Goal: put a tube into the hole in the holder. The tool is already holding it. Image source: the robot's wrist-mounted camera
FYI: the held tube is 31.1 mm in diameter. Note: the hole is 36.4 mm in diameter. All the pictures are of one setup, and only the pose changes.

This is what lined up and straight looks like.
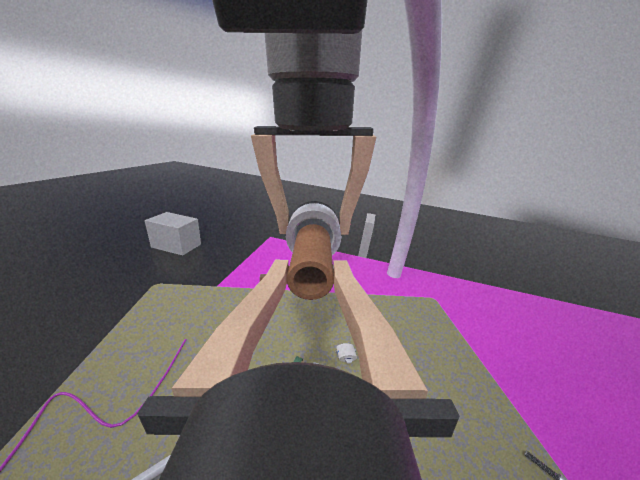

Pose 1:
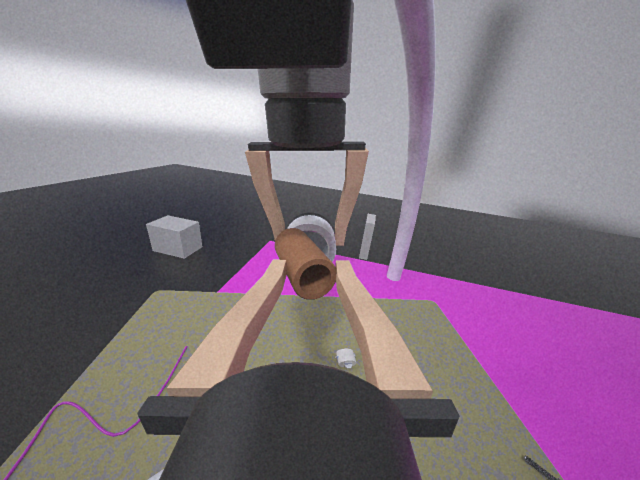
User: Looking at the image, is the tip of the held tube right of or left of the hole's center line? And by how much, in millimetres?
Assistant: left, 16 mm
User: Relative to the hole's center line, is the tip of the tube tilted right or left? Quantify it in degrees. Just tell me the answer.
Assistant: left, 19°
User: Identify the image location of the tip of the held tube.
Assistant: (291, 244)

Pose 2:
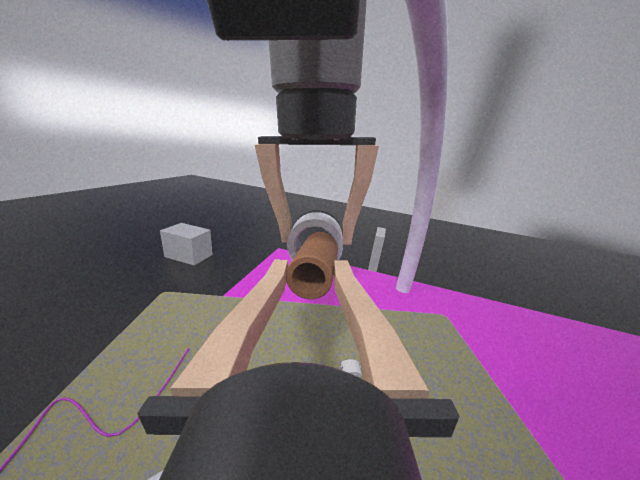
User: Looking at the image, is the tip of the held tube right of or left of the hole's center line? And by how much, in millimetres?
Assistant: right, 6 mm
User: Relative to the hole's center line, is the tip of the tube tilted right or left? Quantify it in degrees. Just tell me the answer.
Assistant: right, 5°
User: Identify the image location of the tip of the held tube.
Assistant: (320, 248)

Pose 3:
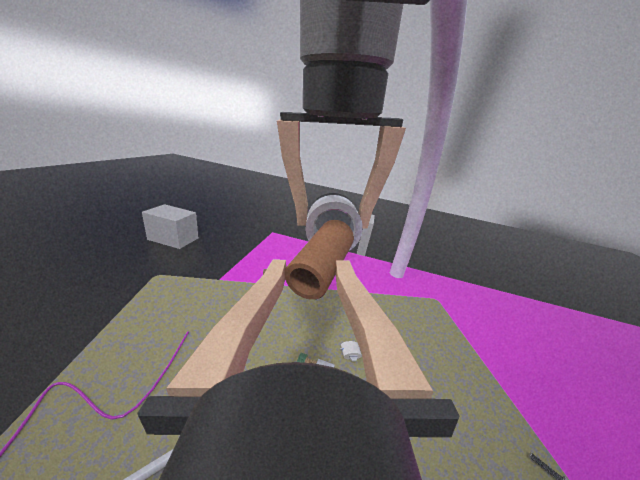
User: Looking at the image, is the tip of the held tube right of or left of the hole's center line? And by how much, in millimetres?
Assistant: right, 2 mm
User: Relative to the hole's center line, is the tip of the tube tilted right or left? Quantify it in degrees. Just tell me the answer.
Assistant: right, 23°
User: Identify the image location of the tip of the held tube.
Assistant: (336, 235)

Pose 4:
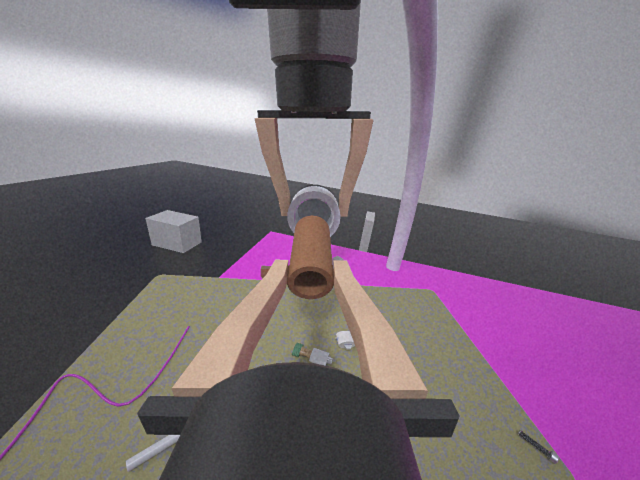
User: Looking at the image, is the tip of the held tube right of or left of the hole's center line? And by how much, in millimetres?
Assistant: 0 mm
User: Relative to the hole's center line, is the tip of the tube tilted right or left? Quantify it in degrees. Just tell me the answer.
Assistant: left, 2°
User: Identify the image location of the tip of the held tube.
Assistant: (312, 231)

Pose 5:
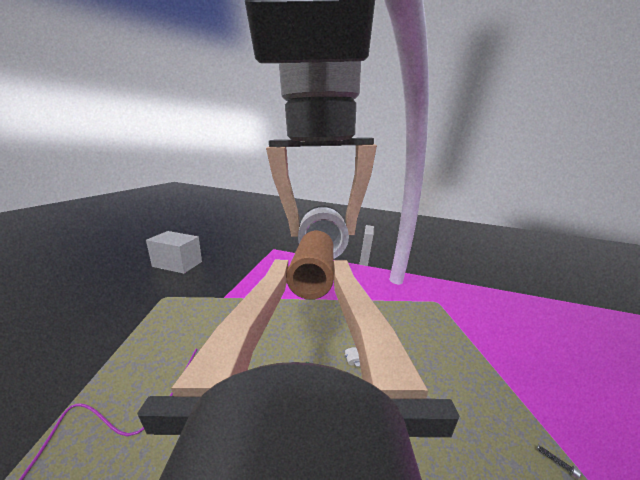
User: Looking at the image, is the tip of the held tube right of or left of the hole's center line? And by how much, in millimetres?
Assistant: left, 7 mm
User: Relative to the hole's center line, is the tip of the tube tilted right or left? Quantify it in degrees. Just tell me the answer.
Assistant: right, 4°
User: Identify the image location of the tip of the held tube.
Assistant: (316, 247)

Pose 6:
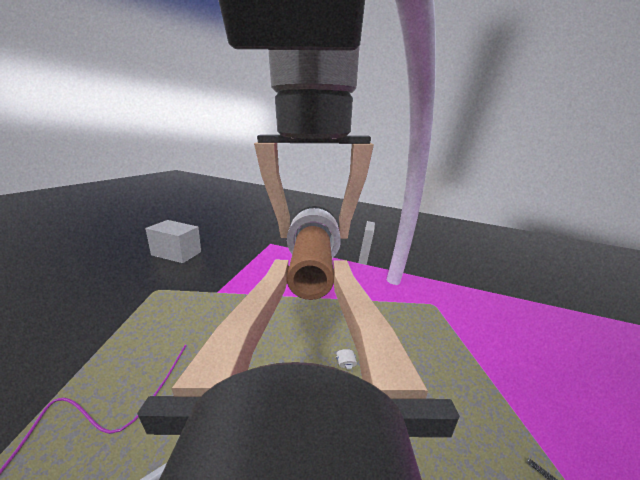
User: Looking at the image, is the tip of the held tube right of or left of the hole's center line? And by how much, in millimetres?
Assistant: left, 1 mm
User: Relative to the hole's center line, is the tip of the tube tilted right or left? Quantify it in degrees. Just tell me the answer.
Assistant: 0°
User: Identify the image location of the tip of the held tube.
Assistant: (313, 242)

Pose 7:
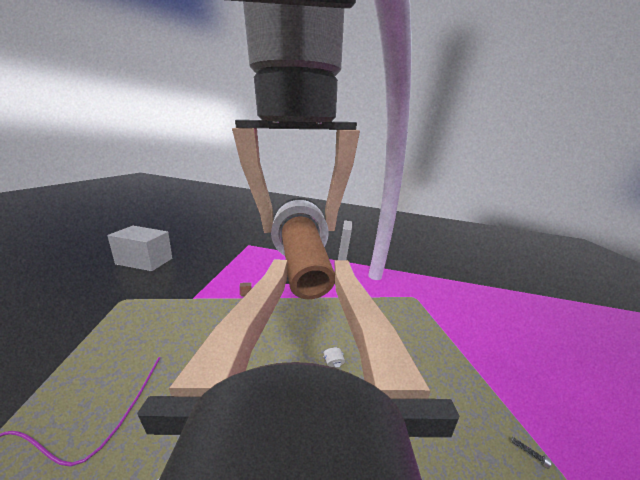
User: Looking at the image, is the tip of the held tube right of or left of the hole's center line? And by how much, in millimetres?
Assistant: left, 1 mm
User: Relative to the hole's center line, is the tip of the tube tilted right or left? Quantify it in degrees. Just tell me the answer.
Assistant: left, 6°
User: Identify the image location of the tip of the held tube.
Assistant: (299, 232)
